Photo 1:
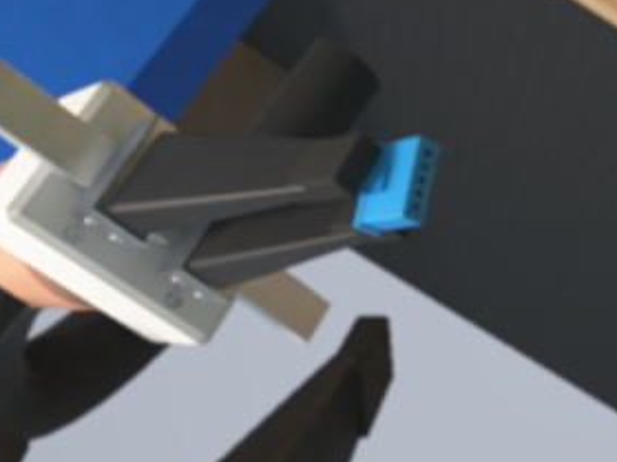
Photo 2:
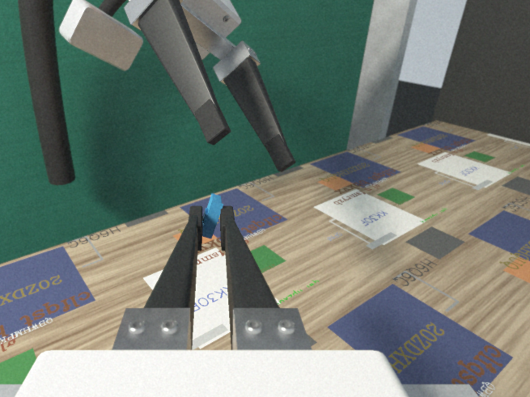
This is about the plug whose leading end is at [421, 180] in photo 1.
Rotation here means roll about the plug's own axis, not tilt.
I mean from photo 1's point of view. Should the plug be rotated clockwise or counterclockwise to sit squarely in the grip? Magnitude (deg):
18° clockwise

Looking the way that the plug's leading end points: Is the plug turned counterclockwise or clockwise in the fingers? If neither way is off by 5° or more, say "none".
clockwise

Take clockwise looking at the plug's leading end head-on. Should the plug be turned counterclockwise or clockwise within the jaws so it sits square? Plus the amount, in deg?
18° clockwise

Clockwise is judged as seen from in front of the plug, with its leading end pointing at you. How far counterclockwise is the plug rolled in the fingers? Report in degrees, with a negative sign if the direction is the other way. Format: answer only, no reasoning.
+18

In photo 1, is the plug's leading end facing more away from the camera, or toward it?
toward
